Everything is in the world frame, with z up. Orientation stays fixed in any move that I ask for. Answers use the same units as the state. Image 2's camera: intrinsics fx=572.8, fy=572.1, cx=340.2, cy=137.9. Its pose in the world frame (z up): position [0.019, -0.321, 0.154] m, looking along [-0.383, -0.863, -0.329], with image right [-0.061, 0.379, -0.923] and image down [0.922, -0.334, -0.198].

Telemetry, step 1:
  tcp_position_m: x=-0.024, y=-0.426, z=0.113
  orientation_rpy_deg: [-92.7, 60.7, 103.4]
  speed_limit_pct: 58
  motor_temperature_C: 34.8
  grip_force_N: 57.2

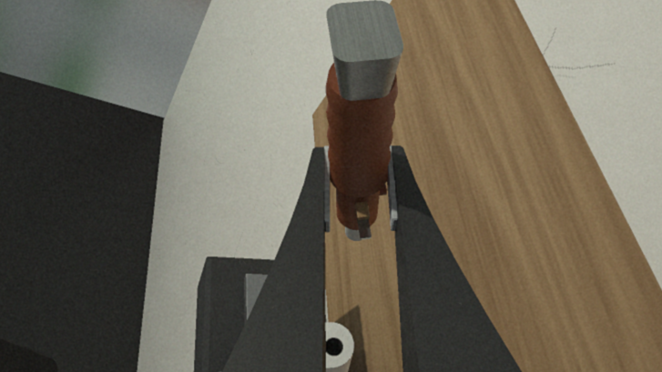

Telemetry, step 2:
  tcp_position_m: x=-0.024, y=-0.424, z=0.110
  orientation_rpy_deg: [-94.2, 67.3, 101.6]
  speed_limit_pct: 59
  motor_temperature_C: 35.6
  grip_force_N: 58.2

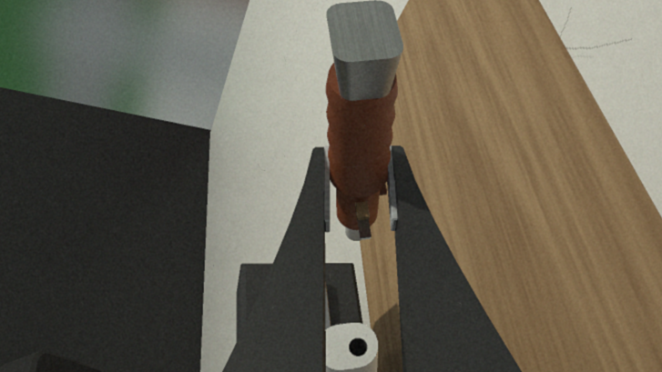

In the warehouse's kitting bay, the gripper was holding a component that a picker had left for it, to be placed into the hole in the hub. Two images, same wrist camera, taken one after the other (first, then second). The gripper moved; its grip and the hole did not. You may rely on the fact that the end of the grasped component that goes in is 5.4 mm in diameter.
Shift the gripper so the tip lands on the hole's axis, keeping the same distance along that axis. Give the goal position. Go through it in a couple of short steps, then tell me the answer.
Now at x=-0.024, y=-0.424, z=0.110
Move by x=0.001, y=0.000, z=0.000
x: -0.024 + 0.001 = -0.023
y: -0.424 + 0.000 = -0.424
z: 0.110 + 0.000 = 0.110
Answer: x=-0.023, y=-0.424, z=0.110

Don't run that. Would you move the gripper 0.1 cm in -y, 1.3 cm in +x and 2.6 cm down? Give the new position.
x=-0.011, y=-0.425, z=0.084

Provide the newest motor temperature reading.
35.6 C

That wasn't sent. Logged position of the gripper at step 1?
x=-0.024, y=-0.426, z=0.113
